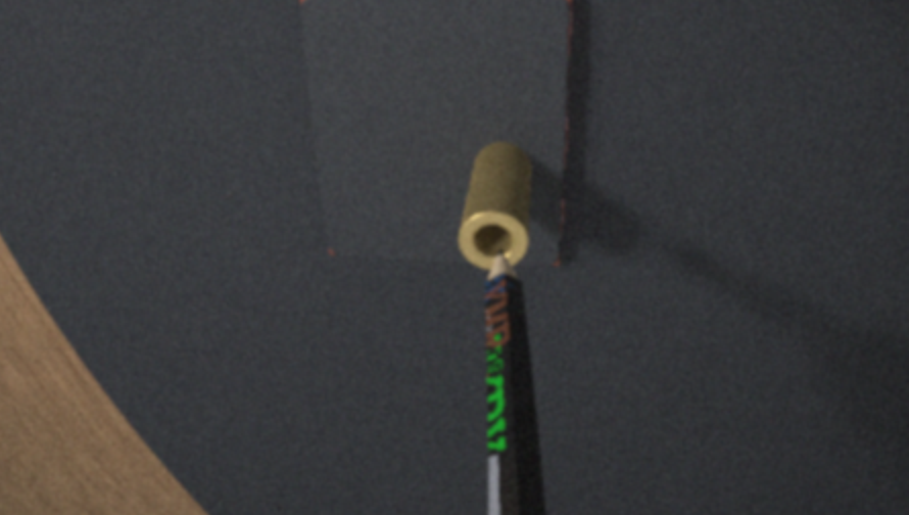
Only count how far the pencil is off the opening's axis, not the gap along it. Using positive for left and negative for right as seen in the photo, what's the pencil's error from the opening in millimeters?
-2.3 mm
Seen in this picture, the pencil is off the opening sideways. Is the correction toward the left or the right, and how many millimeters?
Toward the left, 2.3 mm
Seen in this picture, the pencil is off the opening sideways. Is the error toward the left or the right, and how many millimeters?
Toward the right, 2.3 mm
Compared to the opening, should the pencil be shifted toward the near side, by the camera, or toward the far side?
Toward the far side, 6.8 mm.
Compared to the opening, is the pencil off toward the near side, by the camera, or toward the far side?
Toward the near side, 6.8 mm.
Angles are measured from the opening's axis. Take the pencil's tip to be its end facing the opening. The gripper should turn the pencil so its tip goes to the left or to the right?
So the tip goes to the right.
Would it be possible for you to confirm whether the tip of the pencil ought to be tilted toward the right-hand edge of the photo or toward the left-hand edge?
It ought to be tilted toward the right-hand edge.
